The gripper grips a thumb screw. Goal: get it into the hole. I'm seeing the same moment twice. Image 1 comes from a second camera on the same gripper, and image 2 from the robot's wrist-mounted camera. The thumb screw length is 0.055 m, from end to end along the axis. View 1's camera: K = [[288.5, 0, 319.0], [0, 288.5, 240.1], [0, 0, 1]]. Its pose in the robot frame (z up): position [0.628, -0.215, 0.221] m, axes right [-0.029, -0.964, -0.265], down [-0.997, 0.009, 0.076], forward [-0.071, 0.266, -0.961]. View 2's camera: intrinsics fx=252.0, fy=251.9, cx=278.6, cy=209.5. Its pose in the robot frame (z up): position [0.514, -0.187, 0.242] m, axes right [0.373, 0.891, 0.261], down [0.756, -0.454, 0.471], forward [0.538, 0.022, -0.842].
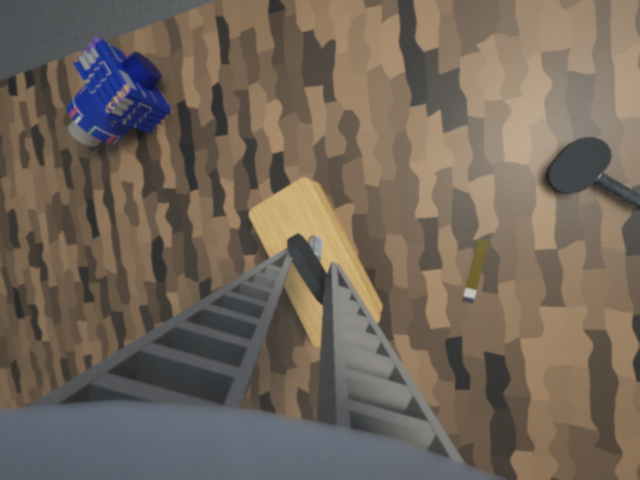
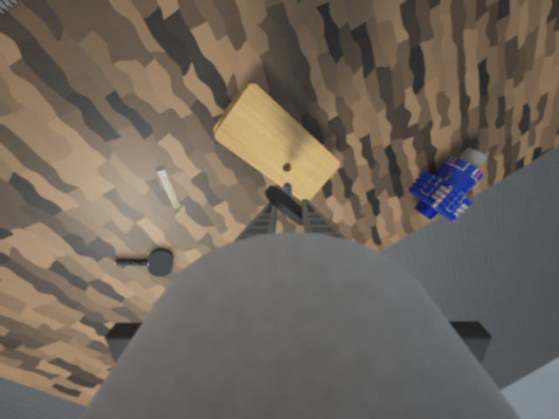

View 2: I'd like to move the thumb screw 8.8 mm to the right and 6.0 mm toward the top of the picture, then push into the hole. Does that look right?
No. Swing the thumb screw's back end 17° to the right and 7° toward the bottom of the picture, pivoting on its tip. Then make that move, and slide it straight in.
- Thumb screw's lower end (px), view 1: (316, 242)
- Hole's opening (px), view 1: (313, 241)
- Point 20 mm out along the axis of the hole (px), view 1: (304, 244)
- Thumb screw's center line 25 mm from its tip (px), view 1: (313, 256)
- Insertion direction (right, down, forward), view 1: [0.26, -0.08, 0.96]
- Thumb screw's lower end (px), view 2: (287, 186)
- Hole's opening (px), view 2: (287, 167)
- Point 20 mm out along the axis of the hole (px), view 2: (293, 175)
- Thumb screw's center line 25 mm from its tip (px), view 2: (287, 196)
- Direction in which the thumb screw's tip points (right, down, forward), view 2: [0.03, -0.38, 0.92]
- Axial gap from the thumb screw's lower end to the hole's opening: 29.6 mm
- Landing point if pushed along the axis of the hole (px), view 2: (278, 174)
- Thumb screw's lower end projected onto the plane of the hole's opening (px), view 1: (327, 238)
